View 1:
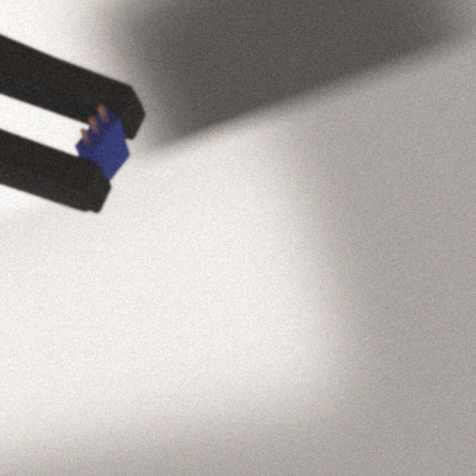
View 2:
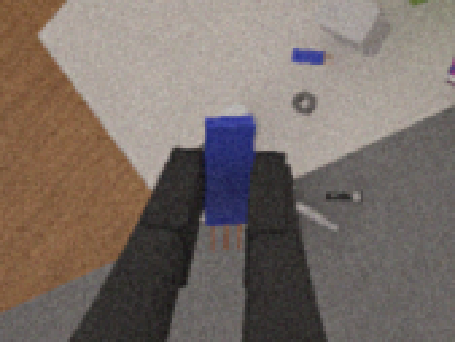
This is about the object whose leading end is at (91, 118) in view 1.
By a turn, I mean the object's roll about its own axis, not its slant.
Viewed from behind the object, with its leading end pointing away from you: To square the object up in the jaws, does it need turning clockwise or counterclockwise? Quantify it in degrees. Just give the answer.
clockwise, 13°
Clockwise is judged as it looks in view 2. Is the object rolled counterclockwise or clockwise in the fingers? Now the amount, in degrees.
counterclockwise, 13°
